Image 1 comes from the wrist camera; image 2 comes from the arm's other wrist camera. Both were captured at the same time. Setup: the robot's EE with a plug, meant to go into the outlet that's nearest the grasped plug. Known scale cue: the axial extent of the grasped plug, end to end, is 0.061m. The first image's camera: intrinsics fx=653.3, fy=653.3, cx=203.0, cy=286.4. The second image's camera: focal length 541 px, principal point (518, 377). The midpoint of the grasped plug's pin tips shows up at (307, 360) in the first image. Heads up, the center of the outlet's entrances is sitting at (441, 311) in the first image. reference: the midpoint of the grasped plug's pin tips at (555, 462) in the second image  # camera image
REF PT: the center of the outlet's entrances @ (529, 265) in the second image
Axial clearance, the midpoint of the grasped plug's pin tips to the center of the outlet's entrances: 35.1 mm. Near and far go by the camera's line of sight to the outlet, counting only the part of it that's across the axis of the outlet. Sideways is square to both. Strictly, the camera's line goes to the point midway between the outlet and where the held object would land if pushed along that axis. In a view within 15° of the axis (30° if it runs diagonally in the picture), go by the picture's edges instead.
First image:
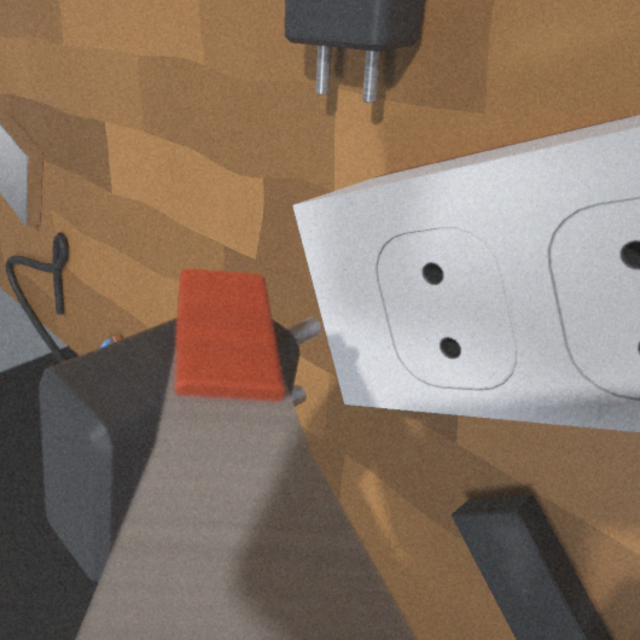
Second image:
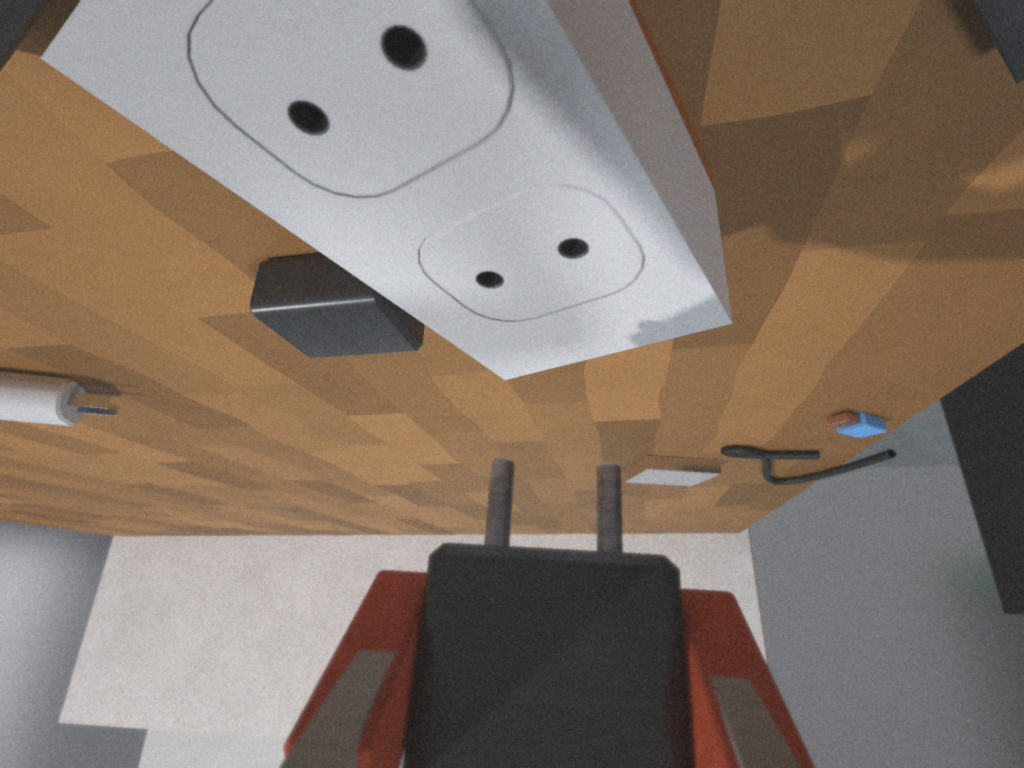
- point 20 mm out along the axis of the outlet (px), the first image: (395, 339)
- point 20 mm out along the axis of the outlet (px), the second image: (523, 356)
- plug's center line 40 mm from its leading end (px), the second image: (547, 723)
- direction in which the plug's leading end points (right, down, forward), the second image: [0.06, -0.91, 0.41]
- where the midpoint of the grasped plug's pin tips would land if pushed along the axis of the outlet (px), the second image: (561, 300)
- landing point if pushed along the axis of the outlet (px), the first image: (394, 310)
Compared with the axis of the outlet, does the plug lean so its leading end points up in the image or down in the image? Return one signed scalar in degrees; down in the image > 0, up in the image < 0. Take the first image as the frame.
2
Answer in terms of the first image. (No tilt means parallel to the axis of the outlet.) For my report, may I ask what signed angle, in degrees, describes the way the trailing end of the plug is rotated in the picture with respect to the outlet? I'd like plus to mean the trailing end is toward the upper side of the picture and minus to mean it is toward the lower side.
+2°
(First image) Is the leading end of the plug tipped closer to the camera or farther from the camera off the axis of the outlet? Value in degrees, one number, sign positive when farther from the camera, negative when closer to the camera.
-1
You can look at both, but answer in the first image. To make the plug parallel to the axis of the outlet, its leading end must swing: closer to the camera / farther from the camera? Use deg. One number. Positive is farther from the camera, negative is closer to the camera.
1
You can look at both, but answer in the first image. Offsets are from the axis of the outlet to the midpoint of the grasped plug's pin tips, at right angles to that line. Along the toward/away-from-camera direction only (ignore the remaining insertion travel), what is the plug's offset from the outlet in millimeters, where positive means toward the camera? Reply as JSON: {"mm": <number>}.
{"mm": -11.7}
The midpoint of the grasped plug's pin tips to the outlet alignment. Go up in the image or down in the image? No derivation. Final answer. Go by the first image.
down
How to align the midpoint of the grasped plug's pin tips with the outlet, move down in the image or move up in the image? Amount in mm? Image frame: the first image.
down, 5.9 mm
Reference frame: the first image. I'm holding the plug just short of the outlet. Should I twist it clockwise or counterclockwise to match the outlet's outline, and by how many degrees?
Counterclockwise, 31 degrees.
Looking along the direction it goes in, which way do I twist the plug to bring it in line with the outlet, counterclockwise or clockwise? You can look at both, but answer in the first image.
Twist it 31° counterclockwise.
